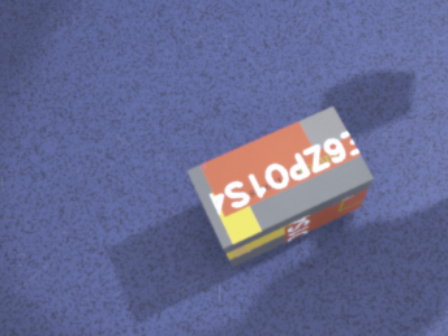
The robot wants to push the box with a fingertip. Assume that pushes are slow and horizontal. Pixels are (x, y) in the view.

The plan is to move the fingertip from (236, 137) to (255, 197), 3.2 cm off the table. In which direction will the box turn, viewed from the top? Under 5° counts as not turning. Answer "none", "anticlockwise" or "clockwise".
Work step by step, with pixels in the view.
In the view, it goes mostly down.
The center of mass is at (280, 190).
The push's line passes left of the center of mass.
Pushing down, left of the center of mass, turns it counterclockwise.
Answer: anticlockwise
